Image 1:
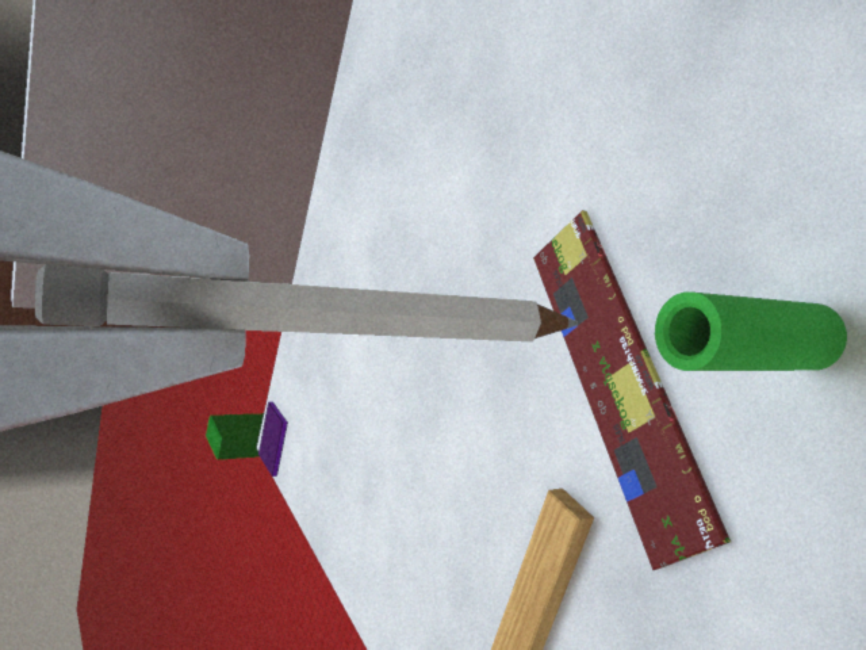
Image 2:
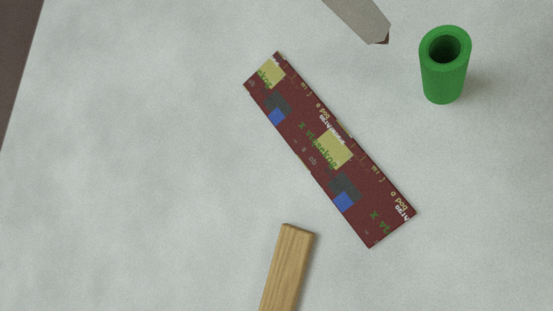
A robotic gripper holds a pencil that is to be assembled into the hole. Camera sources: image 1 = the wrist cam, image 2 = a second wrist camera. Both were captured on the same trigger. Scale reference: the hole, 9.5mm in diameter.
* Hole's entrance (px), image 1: (686, 331)
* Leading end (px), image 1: (576, 323)
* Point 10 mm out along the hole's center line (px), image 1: (652, 329)
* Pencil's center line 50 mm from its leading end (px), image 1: (335, 310)
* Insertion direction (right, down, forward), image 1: [0.83, 0.03, 0.56]
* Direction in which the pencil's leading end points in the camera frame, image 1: [0.92, 0.05, 0.40]
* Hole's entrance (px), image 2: (444, 48)
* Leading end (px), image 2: (387, 43)
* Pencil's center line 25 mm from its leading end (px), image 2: (355, 8)
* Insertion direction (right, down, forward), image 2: [0.40, 0.11, 0.91]
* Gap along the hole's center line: 14 mm
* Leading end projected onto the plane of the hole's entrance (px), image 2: (392, 58)
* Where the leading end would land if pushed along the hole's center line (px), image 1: (623, 325)

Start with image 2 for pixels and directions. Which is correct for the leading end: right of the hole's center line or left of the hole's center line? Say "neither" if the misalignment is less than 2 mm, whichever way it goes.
Left

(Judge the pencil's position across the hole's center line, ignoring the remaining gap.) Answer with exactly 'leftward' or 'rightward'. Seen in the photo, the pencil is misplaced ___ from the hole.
leftward

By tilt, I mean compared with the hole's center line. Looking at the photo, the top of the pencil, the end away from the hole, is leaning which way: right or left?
left

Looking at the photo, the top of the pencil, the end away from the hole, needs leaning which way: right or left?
right
